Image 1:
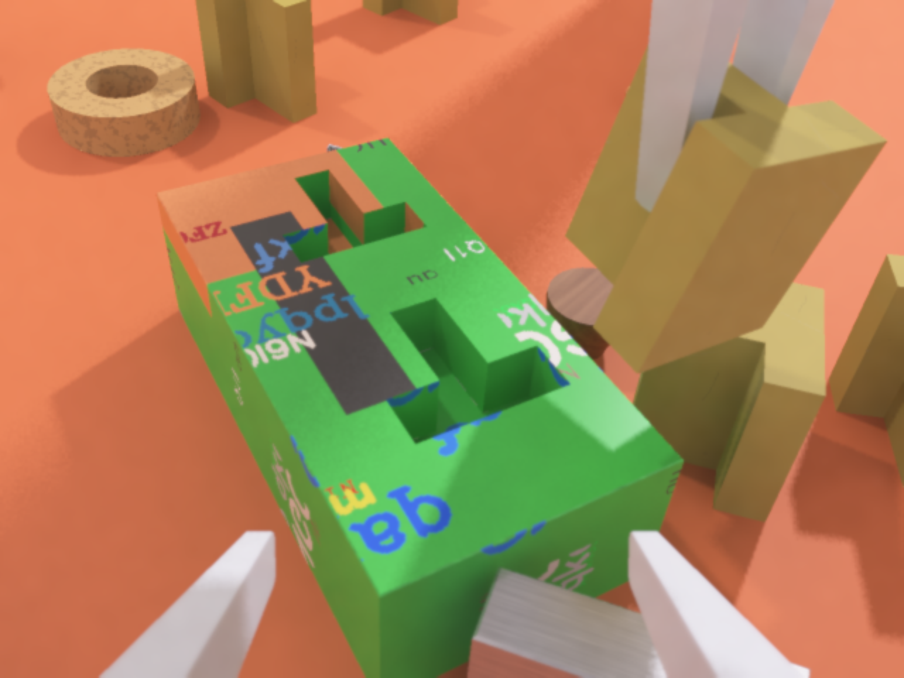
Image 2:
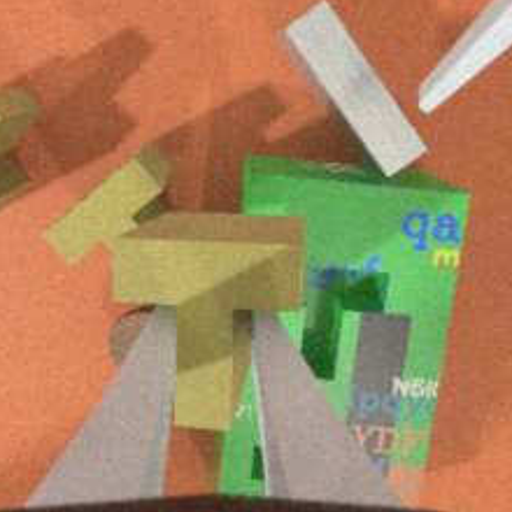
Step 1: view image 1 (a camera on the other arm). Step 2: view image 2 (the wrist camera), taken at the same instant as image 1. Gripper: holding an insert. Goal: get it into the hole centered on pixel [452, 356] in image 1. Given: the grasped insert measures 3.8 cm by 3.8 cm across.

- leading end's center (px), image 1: [640, 287]
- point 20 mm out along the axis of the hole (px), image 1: [457, 288]
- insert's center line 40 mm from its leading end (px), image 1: [728, 122]
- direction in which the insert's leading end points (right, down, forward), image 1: [-0.26, 0.70, 0.66]
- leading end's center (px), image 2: [235, 281]
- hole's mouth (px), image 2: [322, 324]
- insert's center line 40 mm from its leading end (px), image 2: [209, 326]
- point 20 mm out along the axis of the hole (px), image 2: [335, 353]
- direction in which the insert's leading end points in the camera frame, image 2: [0.17, -0.05, 0.98]
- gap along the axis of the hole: 25 mm
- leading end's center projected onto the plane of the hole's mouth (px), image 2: [232, 254]
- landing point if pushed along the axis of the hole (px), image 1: [620, 371]
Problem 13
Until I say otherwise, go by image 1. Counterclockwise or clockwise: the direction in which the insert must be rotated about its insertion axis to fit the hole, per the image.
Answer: clockwise
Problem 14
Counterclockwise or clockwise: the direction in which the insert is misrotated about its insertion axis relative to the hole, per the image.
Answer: counterclockwise
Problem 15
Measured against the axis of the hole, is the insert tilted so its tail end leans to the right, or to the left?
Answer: right
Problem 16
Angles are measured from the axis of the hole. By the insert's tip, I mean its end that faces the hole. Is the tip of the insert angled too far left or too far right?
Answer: Too far left
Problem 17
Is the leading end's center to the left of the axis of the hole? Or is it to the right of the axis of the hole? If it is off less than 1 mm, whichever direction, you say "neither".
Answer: right
